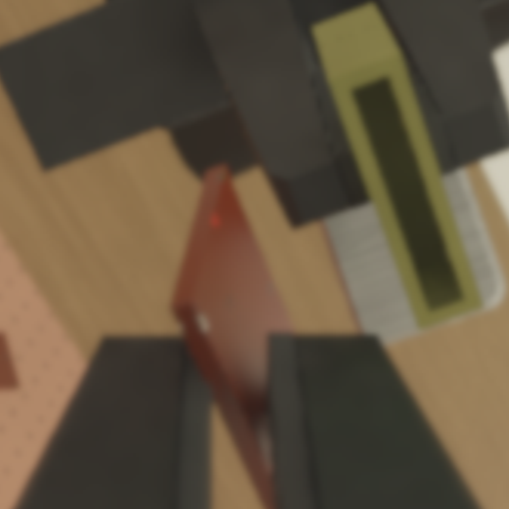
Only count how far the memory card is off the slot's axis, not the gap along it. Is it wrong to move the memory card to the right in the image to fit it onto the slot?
No
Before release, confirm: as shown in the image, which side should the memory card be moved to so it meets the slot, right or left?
Right
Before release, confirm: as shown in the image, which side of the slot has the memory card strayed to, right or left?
Left
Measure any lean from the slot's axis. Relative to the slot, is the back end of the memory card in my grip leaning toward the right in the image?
No
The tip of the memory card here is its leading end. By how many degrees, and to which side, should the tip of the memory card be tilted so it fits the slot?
5° to the left
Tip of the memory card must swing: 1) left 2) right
1
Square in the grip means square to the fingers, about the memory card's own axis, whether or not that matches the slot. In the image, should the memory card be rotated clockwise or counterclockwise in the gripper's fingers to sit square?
clockwise
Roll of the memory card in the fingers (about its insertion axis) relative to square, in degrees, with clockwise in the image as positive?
-22°
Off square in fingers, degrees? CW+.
-22°
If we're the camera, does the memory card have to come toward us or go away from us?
toward us
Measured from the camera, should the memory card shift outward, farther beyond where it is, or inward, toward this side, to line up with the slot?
Inward
